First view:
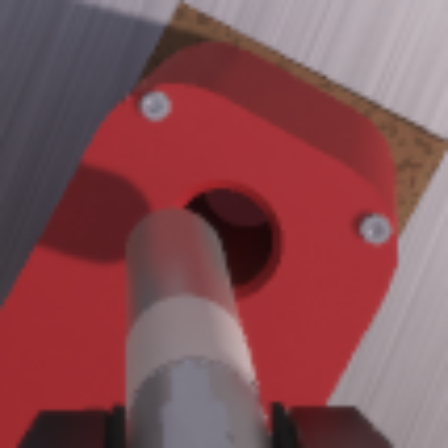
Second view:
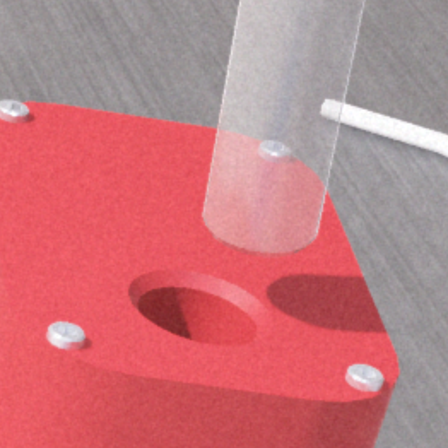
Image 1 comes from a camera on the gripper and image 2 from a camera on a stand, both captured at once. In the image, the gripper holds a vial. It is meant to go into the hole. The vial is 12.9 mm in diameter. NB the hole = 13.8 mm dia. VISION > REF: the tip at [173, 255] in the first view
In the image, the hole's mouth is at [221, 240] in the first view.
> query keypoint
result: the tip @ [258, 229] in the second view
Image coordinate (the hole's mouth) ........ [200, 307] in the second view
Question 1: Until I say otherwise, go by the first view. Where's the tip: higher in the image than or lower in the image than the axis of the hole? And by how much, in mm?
0.3 mm lower

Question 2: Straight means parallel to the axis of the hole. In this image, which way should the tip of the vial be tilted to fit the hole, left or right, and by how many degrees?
Right, 8 degrees

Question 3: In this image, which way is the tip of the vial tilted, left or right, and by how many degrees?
Left, 8 degrees

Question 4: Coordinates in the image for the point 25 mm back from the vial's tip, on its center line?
[178, 297]

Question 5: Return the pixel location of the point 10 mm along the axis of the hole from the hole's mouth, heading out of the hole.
[215, 255]

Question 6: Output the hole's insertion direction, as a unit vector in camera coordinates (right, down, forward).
[0.18, 0.01, 0.98]

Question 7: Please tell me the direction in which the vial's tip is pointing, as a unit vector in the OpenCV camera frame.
[0.05, 0.01, 1.00]

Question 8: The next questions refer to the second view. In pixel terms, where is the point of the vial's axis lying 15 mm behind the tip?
[281, 111]

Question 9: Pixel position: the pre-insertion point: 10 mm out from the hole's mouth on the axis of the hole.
[223, 229]

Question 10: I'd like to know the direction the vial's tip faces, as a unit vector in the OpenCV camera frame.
[-0.09, 0.80, 0.60]

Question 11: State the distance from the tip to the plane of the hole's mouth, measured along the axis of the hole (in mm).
9.1

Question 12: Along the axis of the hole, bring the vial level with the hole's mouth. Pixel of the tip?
[237, 300]

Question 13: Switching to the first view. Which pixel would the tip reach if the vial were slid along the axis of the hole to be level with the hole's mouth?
[180, 241]

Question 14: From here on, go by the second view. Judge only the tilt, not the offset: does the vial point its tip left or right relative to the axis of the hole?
Right

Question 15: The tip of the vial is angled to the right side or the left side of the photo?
It is angled to the right side.
